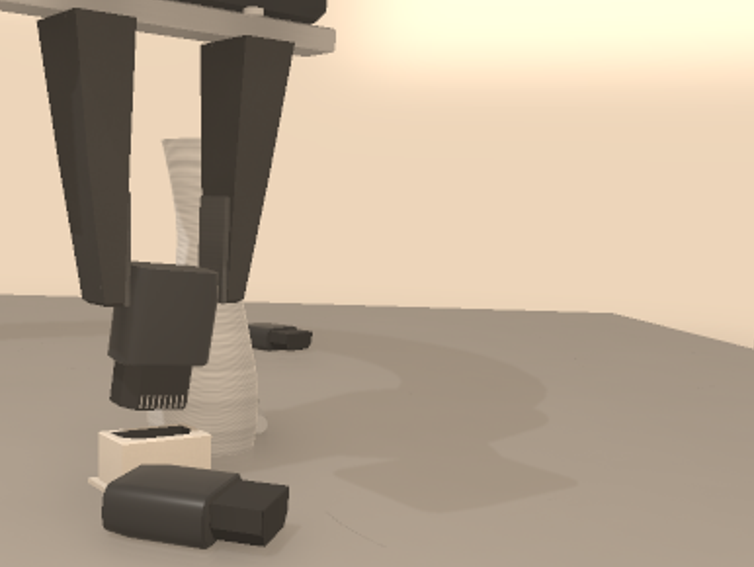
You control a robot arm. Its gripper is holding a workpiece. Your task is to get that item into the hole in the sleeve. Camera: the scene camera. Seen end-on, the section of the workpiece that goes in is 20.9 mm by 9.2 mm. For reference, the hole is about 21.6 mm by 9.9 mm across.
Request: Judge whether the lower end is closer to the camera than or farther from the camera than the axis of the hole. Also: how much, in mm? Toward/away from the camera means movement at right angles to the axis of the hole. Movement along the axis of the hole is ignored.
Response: Hard to tell from this view: somewhere between 6.0 mm closer and 4.0 mm farther. A closer look or another angle would help.

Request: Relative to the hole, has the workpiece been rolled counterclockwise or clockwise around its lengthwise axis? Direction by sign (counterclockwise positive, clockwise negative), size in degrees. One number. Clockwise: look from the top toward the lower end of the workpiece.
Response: +4

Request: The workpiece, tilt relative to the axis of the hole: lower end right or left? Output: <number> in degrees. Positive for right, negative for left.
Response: -7

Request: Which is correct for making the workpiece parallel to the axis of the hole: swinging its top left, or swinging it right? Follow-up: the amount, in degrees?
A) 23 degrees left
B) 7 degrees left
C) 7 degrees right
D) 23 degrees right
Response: B

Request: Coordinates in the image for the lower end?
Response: (152, 405)

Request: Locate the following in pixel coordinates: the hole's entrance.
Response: (155, 432)

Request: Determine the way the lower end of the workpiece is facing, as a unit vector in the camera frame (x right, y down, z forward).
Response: [-0.15, 0.95, 0.27]

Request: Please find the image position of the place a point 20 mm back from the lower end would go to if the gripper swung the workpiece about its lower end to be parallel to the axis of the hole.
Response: (153, 330)

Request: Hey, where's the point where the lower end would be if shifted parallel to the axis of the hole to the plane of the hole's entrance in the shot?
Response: (151, 431)

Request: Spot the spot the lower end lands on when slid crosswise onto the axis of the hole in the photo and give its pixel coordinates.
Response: (155, 406)

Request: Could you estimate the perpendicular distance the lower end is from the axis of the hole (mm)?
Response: 2.0
